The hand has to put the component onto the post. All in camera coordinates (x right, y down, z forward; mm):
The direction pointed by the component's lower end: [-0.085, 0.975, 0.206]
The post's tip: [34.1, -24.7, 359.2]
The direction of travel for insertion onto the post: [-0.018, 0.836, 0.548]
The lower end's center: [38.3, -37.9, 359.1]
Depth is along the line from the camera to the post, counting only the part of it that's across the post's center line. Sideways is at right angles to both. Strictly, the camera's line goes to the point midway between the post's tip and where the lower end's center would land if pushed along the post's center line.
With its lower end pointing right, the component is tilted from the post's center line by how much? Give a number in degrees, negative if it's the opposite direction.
-1
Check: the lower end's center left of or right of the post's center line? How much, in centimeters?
0.32 cm right
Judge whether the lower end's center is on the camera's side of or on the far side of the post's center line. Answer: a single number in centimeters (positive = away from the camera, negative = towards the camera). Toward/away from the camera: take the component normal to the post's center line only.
0.76
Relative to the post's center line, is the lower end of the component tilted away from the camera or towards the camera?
Towards
